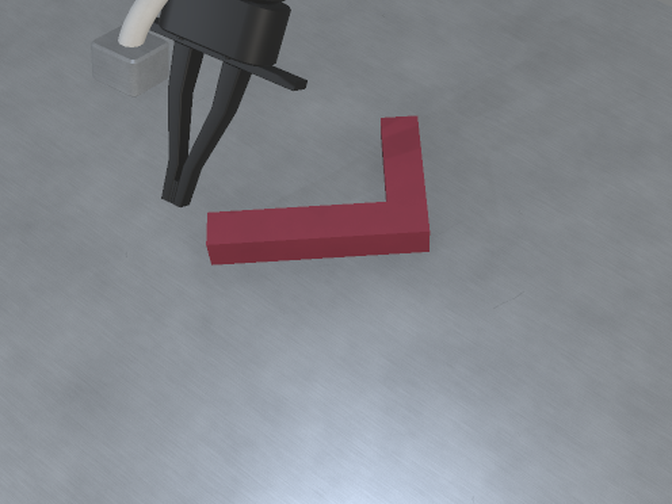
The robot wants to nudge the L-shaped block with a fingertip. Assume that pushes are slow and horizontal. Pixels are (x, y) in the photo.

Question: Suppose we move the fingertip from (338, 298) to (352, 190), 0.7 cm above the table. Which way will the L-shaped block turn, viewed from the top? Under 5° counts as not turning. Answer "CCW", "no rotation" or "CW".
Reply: no rotation

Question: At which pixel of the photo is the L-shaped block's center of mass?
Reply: (347, 210)

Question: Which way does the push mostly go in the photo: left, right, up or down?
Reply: up
